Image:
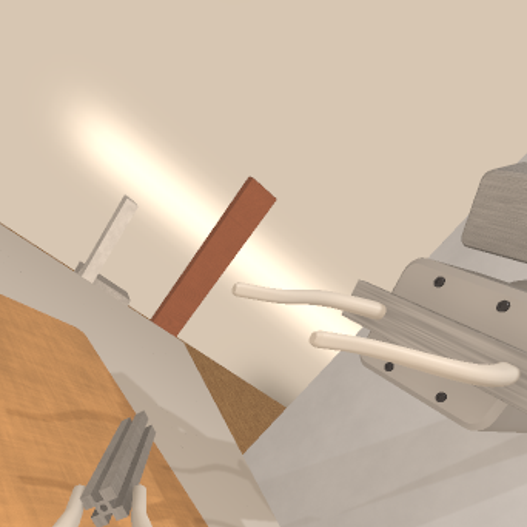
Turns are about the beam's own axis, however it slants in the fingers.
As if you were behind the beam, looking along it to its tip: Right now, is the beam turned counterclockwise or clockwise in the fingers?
Counterclockwise
